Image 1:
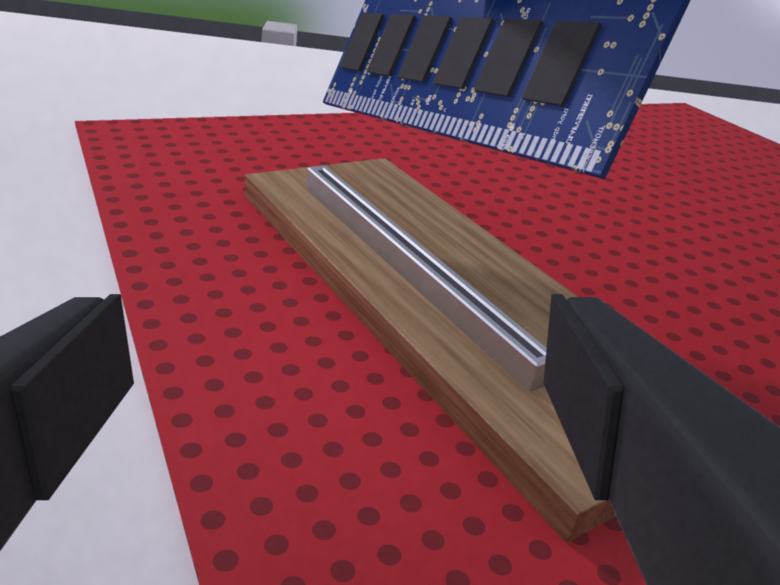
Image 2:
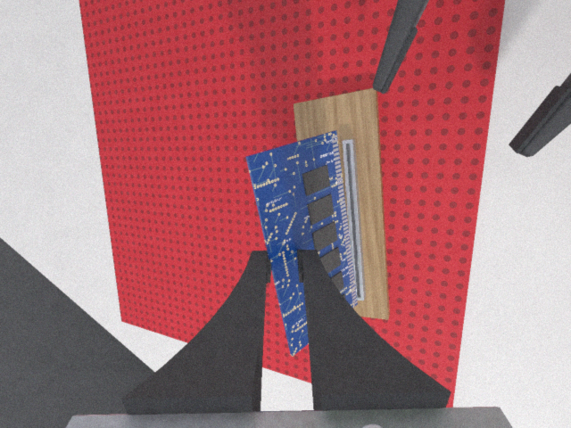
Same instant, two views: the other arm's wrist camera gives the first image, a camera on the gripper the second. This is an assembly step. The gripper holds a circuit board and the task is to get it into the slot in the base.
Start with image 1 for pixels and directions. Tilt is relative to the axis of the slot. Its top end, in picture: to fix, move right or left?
left
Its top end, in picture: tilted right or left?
right
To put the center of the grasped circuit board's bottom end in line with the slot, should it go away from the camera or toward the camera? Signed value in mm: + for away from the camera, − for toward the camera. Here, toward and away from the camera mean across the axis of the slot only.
7.3
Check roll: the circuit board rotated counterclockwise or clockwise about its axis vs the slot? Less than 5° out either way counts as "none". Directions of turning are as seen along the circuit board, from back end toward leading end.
none
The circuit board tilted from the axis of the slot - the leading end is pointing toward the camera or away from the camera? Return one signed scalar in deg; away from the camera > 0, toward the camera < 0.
-26
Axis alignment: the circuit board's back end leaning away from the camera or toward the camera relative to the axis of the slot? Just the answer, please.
away
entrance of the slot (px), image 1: [409, 243]
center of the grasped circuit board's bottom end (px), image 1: [427, 131]
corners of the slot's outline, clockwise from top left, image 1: [320, 171], [326, 171], [537, 347], [530, 350]
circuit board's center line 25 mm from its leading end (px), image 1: [476, 20]
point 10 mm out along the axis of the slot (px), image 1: [414, 207]
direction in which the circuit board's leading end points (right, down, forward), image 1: [-0.41, 0.91, 0.12]
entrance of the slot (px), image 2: [353, 223]
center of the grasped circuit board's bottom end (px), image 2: [347, 225]
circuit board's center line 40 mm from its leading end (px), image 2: [288, 259]
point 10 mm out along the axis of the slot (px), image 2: [349, 227]
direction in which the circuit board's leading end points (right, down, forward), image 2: [0.76, -0.35, 0.55]
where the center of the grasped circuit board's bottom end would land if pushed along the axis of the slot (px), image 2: [359, 214]
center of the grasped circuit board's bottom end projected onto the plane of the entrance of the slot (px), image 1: [407, 258]
